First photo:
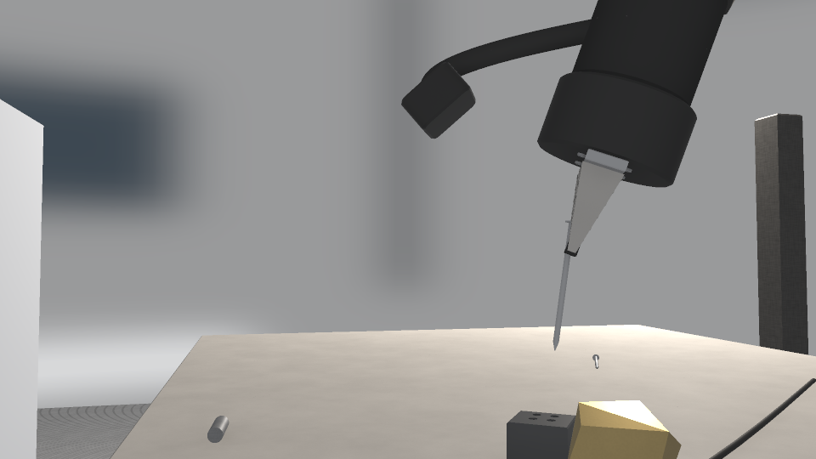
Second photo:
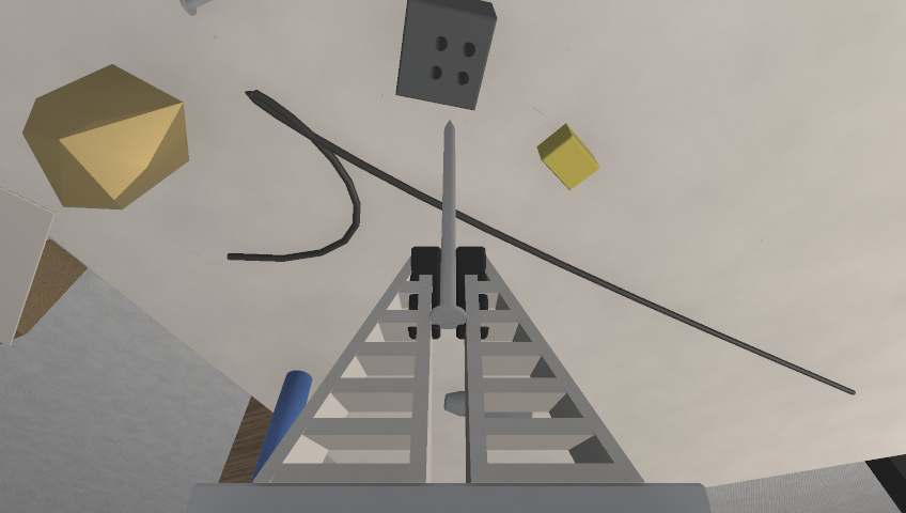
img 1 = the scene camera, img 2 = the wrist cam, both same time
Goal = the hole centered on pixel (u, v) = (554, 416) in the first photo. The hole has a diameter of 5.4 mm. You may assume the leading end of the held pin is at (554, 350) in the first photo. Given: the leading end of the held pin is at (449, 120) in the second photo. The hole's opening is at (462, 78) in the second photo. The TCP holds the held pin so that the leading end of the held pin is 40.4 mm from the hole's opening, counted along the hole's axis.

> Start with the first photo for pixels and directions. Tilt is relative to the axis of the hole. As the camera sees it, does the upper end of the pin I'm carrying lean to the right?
Yes

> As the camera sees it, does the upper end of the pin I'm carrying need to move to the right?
No

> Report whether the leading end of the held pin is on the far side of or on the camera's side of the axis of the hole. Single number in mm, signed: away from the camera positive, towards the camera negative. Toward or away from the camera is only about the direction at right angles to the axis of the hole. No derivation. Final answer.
-5
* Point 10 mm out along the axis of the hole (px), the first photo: (554, 399)
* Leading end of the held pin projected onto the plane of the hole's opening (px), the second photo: (449, 79)
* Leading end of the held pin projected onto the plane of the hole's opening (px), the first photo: (555, 418)

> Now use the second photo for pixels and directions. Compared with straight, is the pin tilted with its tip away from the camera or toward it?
It's tilted with its tip toward the camera.

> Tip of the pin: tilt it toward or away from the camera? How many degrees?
Away, 8°
